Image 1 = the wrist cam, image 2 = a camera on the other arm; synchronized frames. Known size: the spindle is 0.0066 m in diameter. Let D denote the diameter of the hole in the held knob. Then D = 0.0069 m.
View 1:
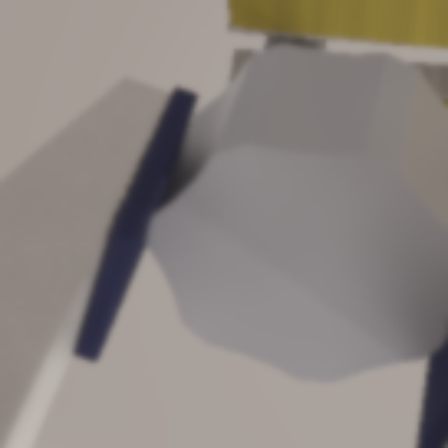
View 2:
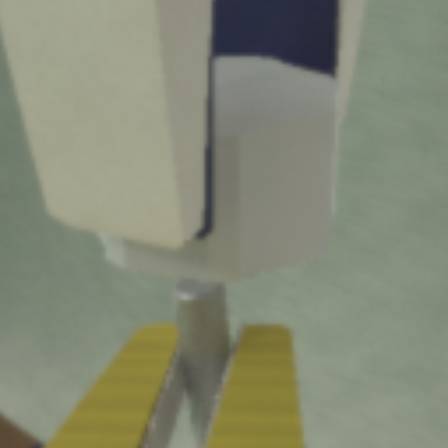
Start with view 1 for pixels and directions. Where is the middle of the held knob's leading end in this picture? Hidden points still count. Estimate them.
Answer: (339, 163)
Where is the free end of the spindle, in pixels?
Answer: (278, 117)
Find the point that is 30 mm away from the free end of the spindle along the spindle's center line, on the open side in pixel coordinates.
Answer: (229, 329)
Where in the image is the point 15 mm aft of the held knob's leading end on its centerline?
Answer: (313, 264)
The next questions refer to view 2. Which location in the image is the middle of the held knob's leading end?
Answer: (214, 226)
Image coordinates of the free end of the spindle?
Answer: (197, 283)
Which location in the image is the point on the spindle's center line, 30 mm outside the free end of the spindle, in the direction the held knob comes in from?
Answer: (174, 51)
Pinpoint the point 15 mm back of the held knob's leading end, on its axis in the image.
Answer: (214, 99)
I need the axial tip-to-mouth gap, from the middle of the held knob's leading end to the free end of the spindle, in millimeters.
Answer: 11.7 mm
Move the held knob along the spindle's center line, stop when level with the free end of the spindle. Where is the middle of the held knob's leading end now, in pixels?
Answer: (223, 315)
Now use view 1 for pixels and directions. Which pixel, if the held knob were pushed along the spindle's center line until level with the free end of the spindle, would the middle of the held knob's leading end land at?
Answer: (351, 90)
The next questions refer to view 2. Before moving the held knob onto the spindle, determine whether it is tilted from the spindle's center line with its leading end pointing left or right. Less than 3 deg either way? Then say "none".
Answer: Left
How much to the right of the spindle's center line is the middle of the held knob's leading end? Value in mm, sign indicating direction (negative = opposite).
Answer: 2.7
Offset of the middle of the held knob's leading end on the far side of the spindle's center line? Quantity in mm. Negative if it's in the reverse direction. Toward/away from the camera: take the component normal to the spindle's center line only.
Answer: -8.5
